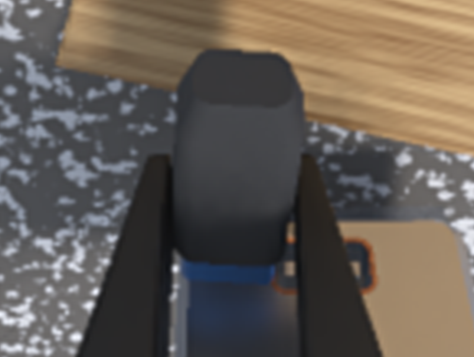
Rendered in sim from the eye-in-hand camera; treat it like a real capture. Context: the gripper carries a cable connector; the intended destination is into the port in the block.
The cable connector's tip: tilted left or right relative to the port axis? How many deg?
Left, 5.1°
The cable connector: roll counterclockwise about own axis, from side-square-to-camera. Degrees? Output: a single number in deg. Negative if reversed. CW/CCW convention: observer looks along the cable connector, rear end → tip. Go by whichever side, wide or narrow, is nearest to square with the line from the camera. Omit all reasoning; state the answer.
+3.5
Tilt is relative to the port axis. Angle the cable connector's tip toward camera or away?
toward
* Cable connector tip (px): x=227, y=258
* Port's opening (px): x=322, y=265
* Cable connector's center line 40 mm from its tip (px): x=241, y=88
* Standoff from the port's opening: 3 mm
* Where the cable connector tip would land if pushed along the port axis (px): x=227, y=269
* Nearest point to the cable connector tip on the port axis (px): x=322, y=254
